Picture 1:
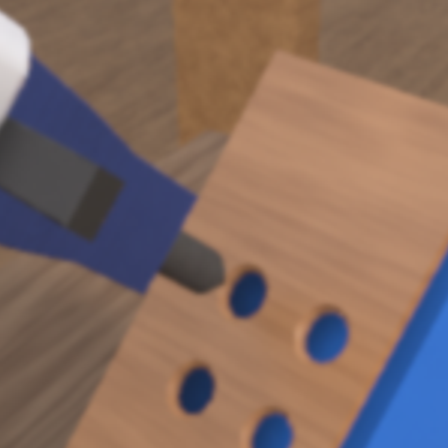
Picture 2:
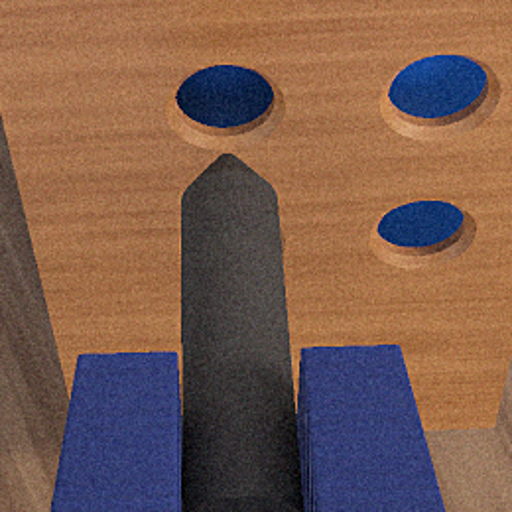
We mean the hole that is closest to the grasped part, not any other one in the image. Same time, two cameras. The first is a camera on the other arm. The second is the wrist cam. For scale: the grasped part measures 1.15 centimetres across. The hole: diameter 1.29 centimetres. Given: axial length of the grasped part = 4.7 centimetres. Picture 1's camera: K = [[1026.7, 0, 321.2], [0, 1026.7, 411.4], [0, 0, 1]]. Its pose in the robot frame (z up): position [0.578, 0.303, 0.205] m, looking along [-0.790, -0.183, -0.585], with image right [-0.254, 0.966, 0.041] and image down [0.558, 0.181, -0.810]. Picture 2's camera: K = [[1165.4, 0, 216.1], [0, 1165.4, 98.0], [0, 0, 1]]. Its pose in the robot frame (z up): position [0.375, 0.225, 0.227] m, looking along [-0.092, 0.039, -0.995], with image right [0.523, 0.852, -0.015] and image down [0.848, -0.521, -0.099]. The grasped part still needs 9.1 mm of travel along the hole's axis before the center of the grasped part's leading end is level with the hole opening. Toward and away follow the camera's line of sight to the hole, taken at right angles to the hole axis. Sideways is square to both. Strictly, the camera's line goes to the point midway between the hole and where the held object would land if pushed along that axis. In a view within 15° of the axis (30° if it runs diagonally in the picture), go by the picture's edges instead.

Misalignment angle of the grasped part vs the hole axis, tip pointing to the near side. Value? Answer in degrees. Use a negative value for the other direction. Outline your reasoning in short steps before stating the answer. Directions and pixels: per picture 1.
If it were straight, the grasped part would be seen about 41° from end-on
It's seen about 41° from end-on
Its rear end leans 41 - 41 = 0°
Answer: 0
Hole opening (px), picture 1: x=242, y=292
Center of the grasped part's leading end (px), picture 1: x=221, y=281
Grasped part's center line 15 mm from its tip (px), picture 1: x=184, y=259
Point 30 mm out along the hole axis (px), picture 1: x=167, y=251
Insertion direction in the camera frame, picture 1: [0.50, 0.22, 0.84]
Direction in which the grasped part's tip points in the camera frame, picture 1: [0.50, 0.22, 0.84]
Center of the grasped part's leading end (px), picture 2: x=227, y=160
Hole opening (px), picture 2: x=225, y=109
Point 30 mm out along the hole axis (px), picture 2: x=233, y=300
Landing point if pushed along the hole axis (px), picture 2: x=225, y=108
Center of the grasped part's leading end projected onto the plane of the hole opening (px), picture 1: x=242, y=292
